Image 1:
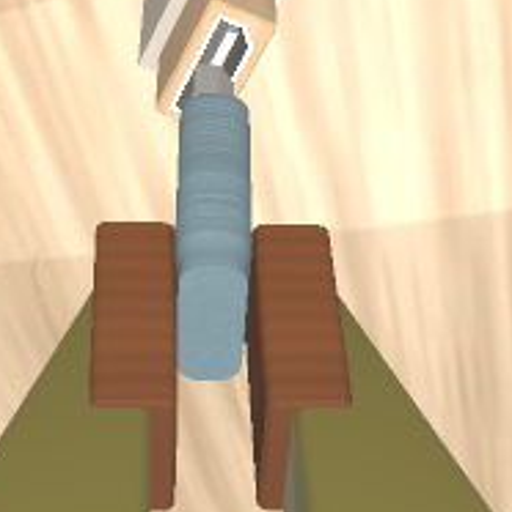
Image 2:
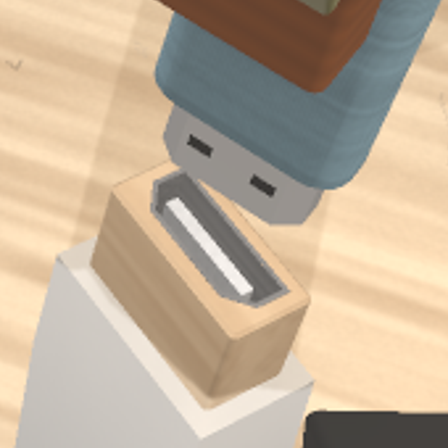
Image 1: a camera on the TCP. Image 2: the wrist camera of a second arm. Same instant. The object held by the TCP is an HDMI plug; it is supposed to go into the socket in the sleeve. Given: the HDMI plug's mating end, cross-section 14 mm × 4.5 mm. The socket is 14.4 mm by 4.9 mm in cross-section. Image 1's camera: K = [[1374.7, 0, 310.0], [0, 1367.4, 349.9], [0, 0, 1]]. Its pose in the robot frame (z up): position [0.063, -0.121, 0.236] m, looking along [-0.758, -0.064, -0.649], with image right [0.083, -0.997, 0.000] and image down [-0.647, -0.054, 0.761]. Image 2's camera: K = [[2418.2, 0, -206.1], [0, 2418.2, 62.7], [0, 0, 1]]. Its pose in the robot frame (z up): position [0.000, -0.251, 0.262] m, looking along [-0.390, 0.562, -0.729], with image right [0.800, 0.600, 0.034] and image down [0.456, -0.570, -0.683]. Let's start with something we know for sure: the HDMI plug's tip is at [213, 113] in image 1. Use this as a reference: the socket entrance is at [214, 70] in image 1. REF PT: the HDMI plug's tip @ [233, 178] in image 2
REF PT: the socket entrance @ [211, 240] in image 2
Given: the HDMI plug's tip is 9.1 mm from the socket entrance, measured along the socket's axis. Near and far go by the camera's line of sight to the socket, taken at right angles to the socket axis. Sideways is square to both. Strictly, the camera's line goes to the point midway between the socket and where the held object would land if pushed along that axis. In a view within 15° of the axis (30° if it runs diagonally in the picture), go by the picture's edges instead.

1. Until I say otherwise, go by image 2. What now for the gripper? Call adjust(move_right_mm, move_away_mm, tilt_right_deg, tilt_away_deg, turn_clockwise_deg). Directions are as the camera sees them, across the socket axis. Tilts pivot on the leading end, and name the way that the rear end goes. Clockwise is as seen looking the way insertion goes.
adjust(0.0, 0.0, -1, 1, 22)
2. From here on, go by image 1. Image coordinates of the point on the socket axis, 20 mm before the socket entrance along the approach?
[211, 169]
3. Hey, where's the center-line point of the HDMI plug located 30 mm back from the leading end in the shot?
[211, 275]
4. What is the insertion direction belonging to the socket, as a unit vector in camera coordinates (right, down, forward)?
[-0.03, -0.72, 0.70]
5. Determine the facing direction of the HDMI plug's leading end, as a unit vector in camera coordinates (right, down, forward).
[-0.05, -0.70, 0.72]
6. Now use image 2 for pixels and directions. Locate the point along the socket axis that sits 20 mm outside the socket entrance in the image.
[261, 99]
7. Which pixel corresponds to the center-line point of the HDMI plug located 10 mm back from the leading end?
[261, 108]
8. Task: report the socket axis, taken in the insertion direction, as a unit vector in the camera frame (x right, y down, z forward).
[-0.07, 0.63, 0.77]
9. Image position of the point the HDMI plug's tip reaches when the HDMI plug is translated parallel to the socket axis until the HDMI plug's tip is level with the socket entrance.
[211, 240]
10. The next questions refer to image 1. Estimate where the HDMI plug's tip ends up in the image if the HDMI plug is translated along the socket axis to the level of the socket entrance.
[214, 70]
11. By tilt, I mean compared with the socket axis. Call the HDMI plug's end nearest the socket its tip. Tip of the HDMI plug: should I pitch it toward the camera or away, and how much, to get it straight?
Toward, 2°
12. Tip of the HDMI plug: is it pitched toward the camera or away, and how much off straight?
Away, 2°
